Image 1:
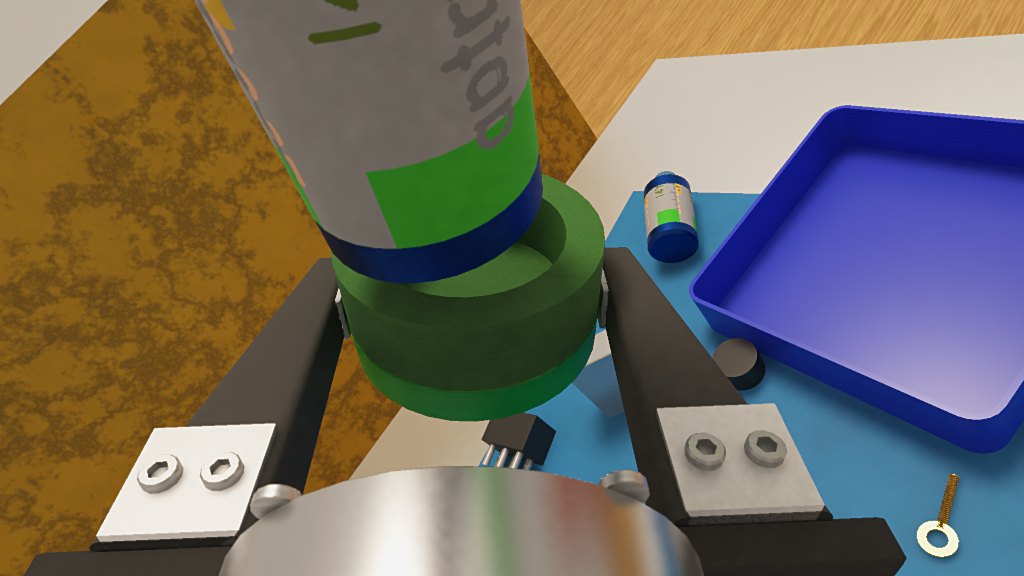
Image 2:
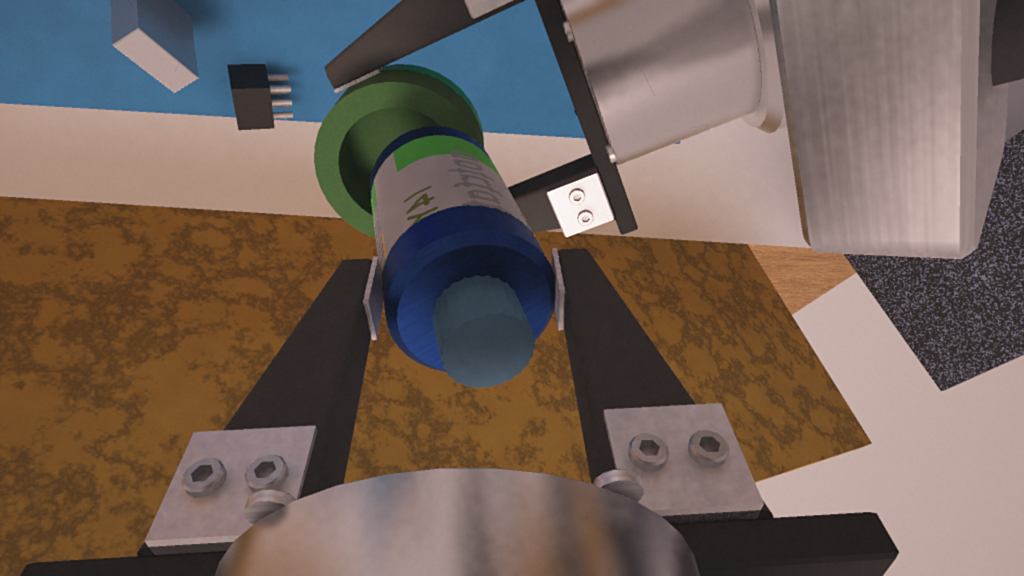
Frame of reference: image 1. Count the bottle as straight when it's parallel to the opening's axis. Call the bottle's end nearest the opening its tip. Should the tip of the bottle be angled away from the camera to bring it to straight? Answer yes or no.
no
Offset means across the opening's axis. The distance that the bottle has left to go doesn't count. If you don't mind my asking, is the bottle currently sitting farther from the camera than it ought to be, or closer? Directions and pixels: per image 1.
closer
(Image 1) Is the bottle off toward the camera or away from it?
toward
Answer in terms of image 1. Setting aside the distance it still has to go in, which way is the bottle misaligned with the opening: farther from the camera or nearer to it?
Nearer
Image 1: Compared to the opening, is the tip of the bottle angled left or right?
Right.
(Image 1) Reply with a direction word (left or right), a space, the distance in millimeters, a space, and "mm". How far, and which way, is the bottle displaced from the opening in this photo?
left 5 mm
